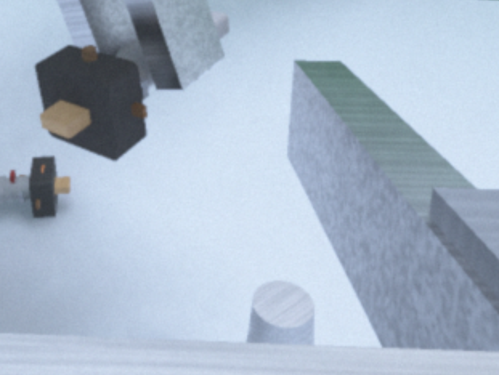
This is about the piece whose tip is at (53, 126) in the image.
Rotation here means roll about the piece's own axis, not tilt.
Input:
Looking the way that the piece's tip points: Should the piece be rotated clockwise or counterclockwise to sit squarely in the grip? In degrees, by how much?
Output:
16° clockwise

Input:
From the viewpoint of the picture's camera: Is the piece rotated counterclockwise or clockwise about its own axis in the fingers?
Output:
Clockwise

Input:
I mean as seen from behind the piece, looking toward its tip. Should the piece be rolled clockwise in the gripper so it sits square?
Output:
Yes
